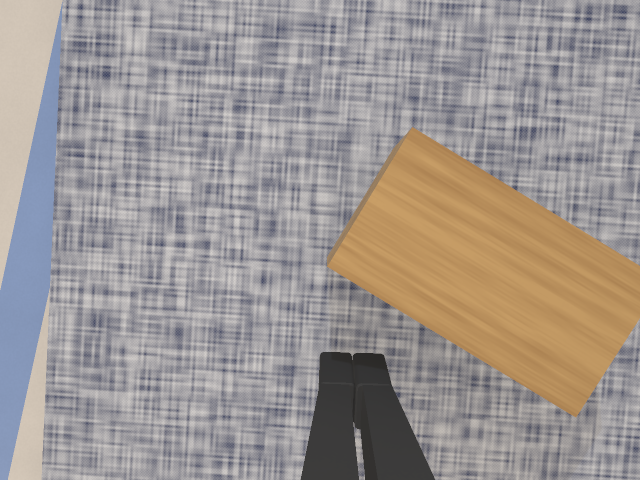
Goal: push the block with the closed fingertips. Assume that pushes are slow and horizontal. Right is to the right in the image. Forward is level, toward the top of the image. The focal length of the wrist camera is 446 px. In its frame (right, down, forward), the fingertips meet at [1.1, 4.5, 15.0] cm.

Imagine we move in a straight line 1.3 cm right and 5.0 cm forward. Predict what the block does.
It slides, and turns clockwise by about 35° (seen from above).

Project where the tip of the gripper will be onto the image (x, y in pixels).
[389, 224]

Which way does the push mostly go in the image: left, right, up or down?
up

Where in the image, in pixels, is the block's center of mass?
[474, 267]
